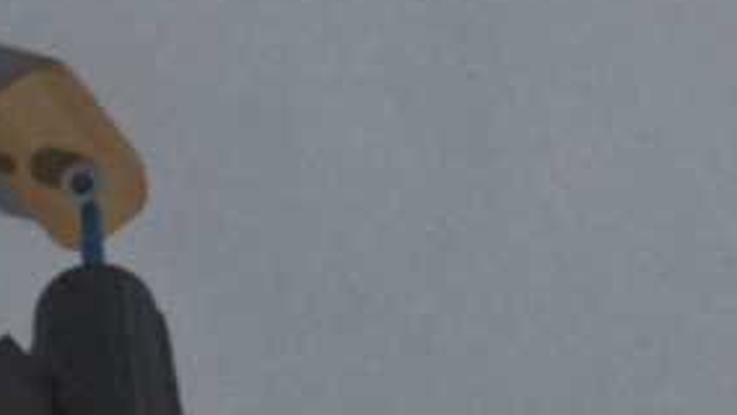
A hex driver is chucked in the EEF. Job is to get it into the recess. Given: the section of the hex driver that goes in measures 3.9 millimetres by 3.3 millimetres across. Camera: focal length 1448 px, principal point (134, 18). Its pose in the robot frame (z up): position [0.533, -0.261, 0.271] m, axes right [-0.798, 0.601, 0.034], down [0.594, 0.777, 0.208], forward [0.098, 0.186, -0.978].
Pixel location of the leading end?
(90, 209)
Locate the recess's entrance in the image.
(81, 183)
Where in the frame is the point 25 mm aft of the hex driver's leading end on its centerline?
(93, 260)
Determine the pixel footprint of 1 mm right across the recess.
5.4
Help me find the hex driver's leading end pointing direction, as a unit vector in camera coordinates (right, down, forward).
[-0.05, -0.20, 0.98]
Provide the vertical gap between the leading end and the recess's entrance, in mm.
8.4
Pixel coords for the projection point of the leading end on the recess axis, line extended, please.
(81, 198)
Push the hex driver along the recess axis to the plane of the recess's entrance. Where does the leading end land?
(90, 193)
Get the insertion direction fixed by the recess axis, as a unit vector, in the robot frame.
[0.00, 0.00, -1.00]
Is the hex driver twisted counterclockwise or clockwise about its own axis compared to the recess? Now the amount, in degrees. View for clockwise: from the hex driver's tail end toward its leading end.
Hard to tell from this view: probably between 24.0° clockwise and 7.0° counterclockwise. A closer look or another angle would help.
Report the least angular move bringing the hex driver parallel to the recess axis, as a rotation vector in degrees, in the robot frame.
[0, 1, 0]
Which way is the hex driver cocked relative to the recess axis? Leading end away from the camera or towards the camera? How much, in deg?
0.3° away
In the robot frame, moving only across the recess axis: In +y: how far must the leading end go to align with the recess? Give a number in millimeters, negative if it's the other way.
-2.5
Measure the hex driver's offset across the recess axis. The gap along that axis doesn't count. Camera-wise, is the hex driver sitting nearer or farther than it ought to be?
farther
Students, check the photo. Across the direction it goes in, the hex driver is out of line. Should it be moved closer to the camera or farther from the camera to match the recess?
Closer
